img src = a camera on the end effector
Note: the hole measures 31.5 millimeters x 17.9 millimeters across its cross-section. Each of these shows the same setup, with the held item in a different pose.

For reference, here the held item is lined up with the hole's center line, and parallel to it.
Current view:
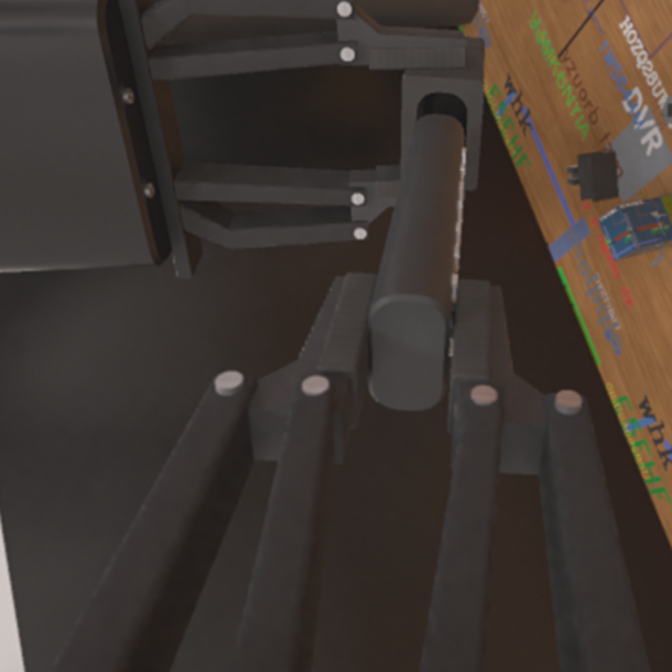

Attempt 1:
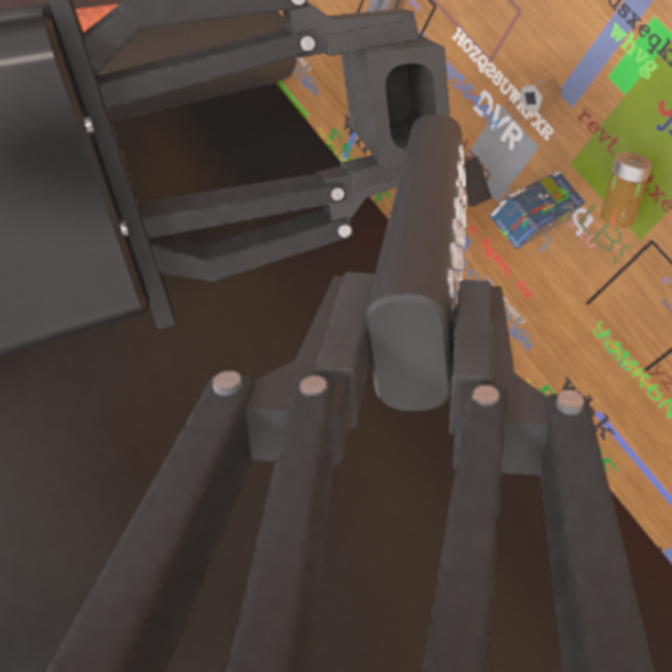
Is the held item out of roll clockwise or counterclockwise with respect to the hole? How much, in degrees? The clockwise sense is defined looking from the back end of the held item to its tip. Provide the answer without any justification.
Counterclockwise, 1°
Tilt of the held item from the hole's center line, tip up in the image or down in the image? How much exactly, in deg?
Up, 6°
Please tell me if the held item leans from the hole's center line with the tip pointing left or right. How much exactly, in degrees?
Right, 20°
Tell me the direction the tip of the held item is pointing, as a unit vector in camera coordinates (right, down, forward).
[0.00, -0.49, 0.87]
